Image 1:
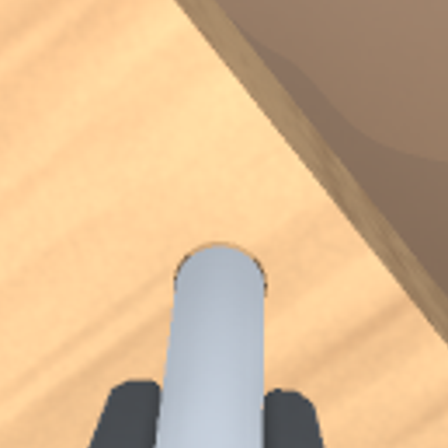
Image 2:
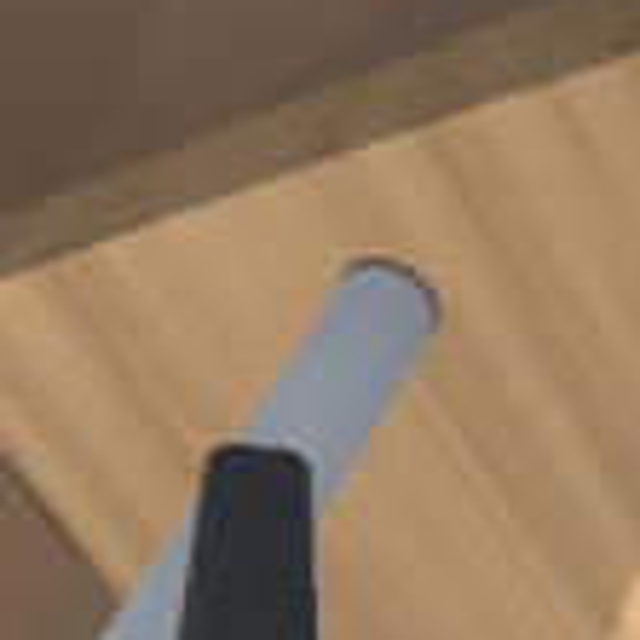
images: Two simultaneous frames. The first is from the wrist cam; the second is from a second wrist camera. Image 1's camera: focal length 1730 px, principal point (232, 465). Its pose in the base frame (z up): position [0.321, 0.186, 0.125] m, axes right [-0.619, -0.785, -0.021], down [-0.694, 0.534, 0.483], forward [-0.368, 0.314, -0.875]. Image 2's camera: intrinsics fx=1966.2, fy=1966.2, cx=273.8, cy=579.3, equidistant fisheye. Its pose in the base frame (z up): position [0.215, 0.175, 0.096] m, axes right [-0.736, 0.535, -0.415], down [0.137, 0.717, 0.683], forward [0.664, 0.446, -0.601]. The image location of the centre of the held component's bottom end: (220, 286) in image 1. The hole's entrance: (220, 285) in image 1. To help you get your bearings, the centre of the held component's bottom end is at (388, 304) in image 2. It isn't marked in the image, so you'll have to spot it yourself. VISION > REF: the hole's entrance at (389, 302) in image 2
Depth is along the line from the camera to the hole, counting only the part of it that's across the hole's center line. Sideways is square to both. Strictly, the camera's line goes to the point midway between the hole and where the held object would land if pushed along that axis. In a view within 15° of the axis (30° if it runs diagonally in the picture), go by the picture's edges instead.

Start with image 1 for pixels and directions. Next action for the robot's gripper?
It's lined up and straight, so guide it straight in.
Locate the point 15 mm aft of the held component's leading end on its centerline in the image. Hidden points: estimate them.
(213, 380)
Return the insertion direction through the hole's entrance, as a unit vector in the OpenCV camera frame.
[0.02, -0.48, 0.88]
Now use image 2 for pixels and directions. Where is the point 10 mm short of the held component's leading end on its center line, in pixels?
(322, 408)
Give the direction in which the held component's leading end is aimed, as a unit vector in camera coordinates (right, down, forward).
[0.42, -0.68, 0.60]
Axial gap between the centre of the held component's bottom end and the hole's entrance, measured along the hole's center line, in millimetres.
0 mm
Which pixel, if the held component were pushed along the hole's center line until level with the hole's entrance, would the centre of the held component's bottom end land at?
(389, 302)
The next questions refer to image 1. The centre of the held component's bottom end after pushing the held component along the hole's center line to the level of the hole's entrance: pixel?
(220, 285)
